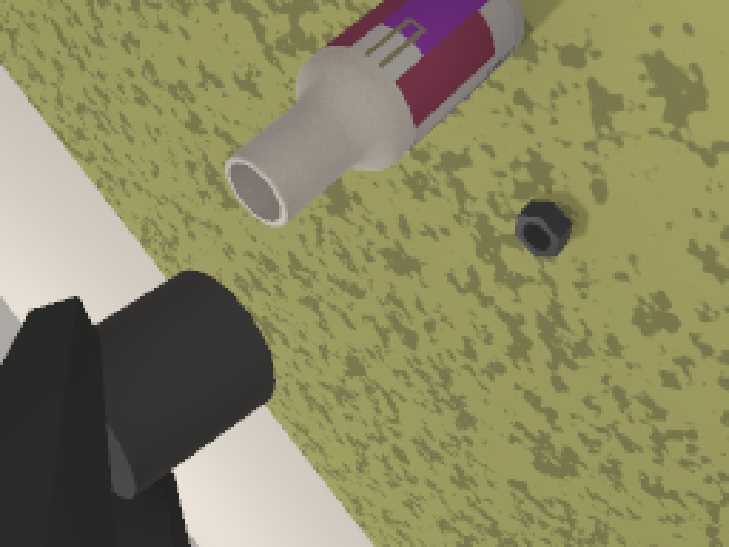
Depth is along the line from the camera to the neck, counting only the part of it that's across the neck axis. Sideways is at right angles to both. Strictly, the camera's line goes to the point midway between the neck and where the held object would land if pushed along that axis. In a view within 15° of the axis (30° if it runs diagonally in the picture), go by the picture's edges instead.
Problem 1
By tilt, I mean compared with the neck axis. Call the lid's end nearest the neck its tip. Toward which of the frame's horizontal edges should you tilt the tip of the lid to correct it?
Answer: Toward the top edge
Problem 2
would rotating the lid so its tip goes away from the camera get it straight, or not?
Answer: no
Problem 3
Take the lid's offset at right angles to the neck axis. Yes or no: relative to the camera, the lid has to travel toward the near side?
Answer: No
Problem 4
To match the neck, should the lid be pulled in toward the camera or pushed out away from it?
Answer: Pushed out
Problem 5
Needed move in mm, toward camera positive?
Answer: -38.1 mm
